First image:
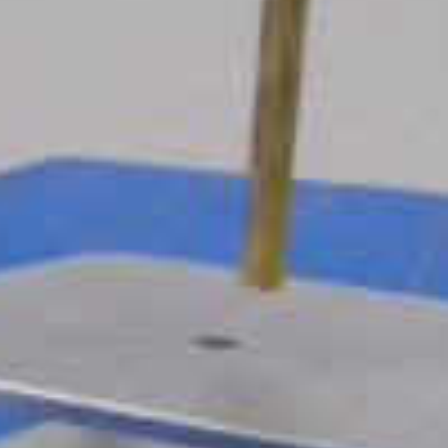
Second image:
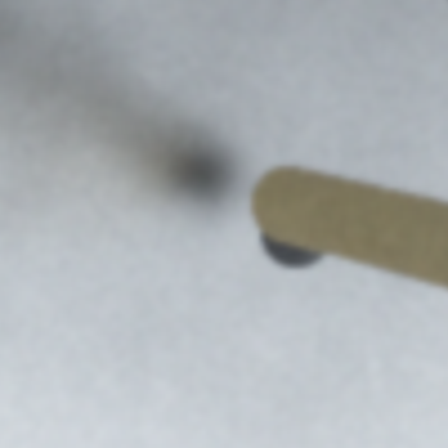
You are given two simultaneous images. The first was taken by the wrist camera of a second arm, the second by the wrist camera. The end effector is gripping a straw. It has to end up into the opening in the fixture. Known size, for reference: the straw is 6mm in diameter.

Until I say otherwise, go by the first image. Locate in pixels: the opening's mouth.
x=215, y=342
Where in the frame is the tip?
x=260, y=286
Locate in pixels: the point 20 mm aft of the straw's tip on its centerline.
x=273, y=142
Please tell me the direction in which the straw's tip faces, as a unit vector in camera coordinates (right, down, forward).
[-0.08, 0.98, 0.20]
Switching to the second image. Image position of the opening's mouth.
x=297, y=228
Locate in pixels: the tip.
x=286, y=203
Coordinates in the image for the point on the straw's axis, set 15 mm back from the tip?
x=368, y=224
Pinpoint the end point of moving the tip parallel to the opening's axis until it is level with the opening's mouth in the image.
x=244, y=192
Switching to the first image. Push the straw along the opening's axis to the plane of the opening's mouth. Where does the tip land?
x=255, y=346
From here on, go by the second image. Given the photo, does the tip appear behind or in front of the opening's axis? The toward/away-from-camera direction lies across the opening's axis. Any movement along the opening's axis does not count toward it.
in front
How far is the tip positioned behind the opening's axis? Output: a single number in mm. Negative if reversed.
-5.3
